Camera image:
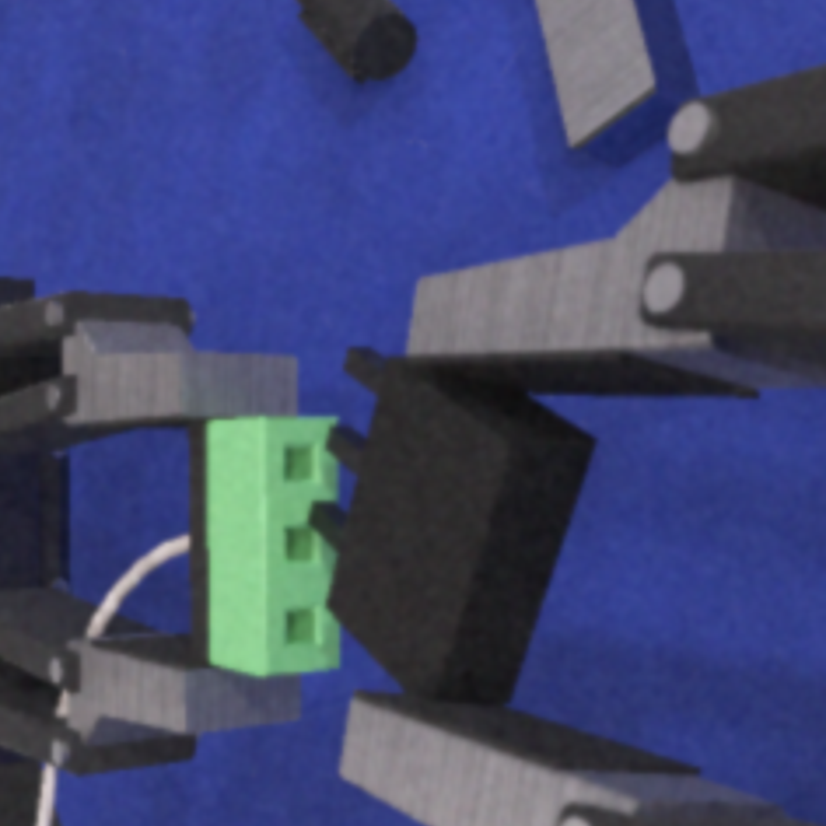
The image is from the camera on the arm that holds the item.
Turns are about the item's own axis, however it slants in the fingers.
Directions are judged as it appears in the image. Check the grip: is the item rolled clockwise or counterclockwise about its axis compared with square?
counterclockwise
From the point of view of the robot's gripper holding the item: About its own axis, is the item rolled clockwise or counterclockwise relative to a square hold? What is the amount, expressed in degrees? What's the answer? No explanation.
12° counterclockwise
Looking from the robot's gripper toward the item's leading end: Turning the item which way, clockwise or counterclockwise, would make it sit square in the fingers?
clockwise
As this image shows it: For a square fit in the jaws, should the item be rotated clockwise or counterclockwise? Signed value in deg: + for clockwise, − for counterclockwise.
12
